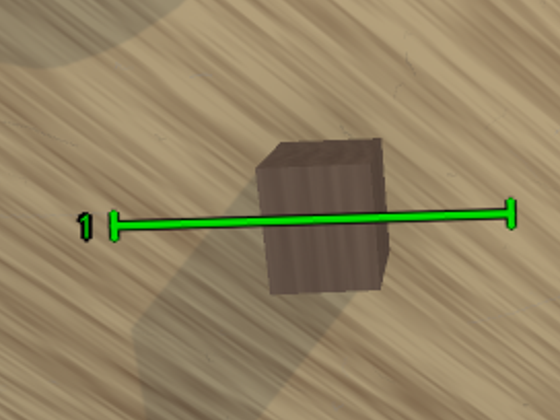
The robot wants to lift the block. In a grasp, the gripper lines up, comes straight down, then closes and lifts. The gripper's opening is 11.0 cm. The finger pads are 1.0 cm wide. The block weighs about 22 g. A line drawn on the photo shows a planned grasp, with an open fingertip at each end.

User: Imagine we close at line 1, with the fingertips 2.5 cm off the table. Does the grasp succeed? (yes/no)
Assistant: yes
